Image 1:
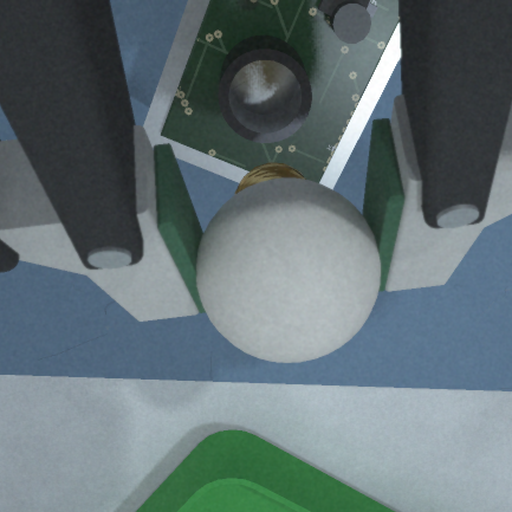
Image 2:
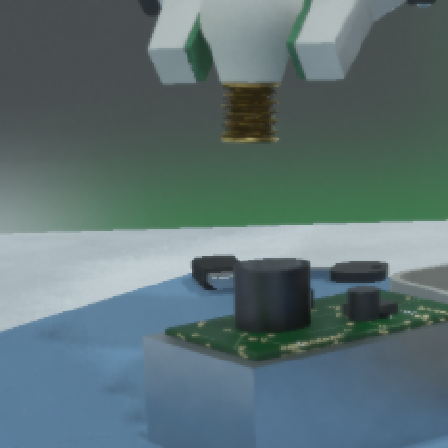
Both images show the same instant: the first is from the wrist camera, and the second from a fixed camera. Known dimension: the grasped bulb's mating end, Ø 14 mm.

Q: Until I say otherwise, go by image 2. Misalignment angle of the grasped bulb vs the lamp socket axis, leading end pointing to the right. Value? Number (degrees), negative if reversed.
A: -3

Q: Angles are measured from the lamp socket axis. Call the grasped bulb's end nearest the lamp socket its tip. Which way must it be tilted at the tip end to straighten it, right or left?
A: right

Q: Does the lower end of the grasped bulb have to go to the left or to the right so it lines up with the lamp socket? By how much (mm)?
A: Right, 4.4 mm

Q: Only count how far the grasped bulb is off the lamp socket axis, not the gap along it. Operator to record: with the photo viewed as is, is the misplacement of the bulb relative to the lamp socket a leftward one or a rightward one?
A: Leftward

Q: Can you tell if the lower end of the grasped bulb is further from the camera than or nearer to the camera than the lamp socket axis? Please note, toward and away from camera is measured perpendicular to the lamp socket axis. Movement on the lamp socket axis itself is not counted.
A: Nearer

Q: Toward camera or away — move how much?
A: 8.5 mm away from the camera.

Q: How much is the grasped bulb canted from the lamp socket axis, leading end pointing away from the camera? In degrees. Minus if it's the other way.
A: -3

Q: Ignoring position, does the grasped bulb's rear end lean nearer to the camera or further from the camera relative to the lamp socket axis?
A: Further
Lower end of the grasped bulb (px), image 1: (273, 200)
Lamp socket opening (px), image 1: (265, 97)
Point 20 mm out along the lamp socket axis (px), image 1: (268, 126)
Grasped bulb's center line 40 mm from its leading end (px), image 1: (296, 306)
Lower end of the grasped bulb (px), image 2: (249, 141)
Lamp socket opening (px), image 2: (271, 264)
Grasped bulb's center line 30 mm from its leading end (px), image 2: (252, 10)
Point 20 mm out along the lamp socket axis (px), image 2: (268, 183)
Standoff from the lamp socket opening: 31.4 mm
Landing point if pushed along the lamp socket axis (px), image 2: (253, 272)
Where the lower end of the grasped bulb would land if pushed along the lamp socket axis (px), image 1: (268, 143)
